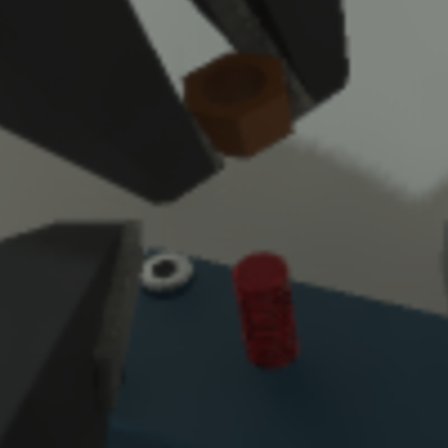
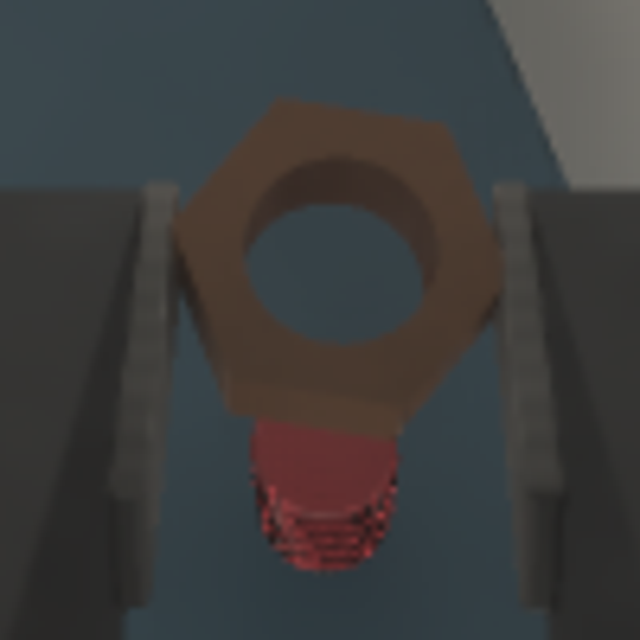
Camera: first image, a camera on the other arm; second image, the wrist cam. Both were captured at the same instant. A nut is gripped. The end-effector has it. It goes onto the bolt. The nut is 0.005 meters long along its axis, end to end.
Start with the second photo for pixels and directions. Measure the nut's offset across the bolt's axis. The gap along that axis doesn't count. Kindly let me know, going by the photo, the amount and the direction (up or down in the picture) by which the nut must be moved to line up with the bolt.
Down, 1.1 mm
